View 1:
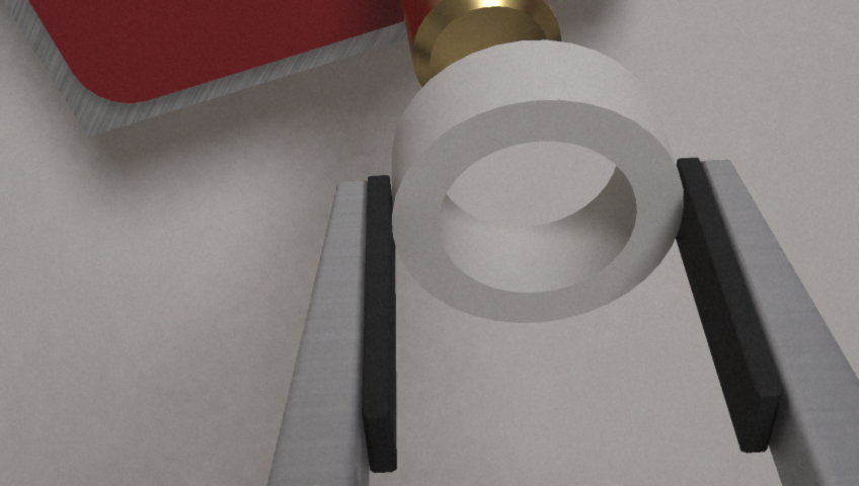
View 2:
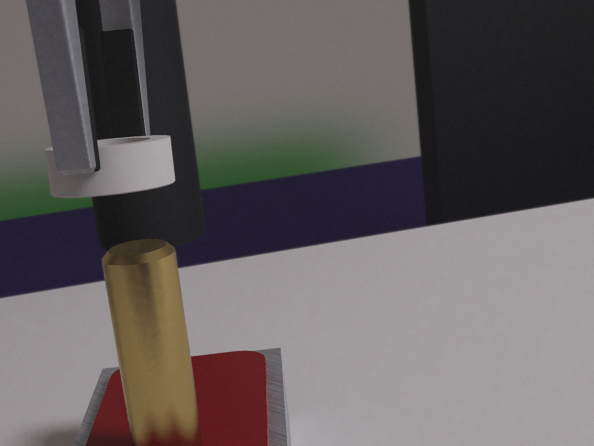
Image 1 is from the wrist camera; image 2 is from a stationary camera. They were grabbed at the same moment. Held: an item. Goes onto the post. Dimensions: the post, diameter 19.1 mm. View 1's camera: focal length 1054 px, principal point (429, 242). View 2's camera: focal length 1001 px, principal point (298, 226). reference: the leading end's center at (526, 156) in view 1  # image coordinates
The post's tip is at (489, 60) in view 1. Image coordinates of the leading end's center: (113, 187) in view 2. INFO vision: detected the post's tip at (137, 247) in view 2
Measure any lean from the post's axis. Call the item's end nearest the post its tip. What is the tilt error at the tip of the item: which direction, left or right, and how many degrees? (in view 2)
Left, 1.9°

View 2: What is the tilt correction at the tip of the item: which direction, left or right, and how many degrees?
Right, 1.9°

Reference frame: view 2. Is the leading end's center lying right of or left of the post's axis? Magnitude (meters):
0.0036 m left

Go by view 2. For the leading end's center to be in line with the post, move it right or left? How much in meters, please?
0.0036 m right

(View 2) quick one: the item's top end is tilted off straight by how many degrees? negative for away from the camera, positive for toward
-4.6°

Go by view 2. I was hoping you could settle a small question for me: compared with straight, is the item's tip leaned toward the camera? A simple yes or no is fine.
Yes

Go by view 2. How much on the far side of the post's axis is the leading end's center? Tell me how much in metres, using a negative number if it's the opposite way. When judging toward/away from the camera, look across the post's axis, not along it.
-0.0004
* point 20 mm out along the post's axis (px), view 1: (517, 154)
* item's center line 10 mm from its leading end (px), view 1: (535, 212)
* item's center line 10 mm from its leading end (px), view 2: (109, 148)
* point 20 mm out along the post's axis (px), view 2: (125, 171)
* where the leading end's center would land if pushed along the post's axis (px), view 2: (123, 249)
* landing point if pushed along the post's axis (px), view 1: (503, 80)
